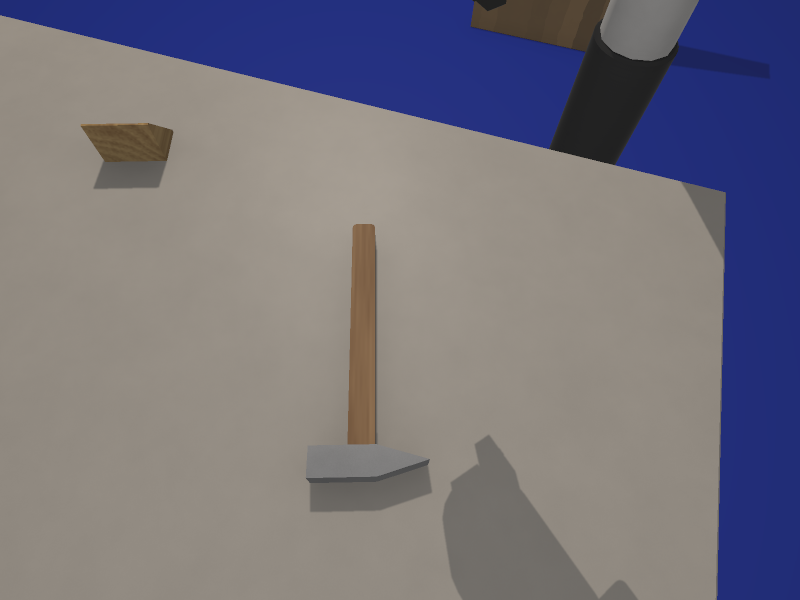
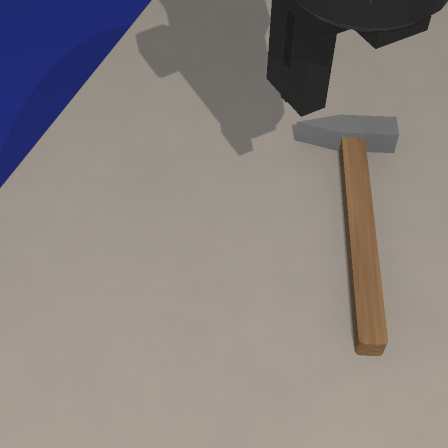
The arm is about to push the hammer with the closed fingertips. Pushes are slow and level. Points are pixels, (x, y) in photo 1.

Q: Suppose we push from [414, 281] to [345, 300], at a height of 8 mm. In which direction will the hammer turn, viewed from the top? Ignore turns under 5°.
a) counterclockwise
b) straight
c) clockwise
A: a
